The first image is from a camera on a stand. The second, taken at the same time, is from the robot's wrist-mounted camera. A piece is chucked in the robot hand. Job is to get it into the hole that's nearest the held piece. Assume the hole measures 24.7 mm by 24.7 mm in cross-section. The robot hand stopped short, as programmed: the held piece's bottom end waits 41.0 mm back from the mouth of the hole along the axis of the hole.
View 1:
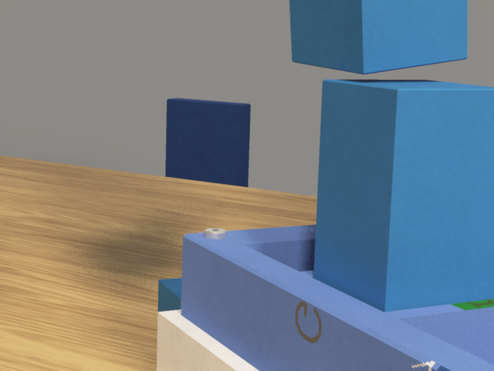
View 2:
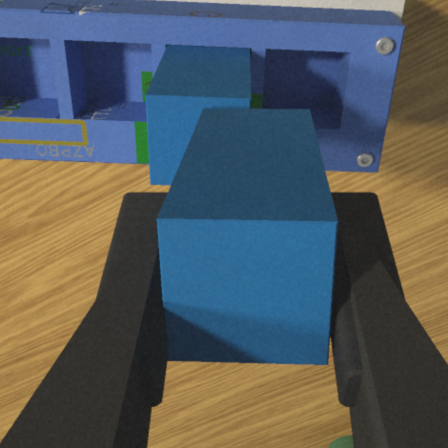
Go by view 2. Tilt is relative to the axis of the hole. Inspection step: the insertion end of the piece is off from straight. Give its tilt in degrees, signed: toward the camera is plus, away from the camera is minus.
-8°
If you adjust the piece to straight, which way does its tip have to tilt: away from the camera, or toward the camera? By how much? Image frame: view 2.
Toward the camera, 8 degrees
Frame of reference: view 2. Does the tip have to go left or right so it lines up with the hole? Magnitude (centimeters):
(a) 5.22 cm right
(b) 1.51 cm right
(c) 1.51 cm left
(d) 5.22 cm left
b
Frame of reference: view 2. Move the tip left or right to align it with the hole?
Right
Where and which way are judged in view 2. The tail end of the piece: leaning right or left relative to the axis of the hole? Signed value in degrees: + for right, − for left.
-1
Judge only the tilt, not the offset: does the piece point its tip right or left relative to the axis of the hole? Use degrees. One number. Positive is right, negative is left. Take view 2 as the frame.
1
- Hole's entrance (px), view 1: (321, 252)
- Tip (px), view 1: (377, 60)
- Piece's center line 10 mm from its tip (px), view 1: (376, 8)
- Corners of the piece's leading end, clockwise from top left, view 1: (292, 62), (389, 48), (467, 59), (363, 74)
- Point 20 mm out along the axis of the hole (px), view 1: (326, 159)
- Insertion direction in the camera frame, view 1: [-0.03, 0.99, 0.17]
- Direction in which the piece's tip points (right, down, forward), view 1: [0.06, 0.96, 0.26]
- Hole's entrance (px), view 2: (304, 90)
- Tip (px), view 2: (256, 157)
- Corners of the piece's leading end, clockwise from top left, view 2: (203, 107), (309, 109), (305, 204), (206, 203)
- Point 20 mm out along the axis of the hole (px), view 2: (311, 118)
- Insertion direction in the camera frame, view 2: [-0.01, -0.48, 0.88]
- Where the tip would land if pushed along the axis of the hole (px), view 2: (253, 92)
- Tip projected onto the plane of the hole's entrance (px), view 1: (366, 269)
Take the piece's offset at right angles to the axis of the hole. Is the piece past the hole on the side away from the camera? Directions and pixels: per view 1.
No
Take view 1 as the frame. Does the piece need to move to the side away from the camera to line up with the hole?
Yes
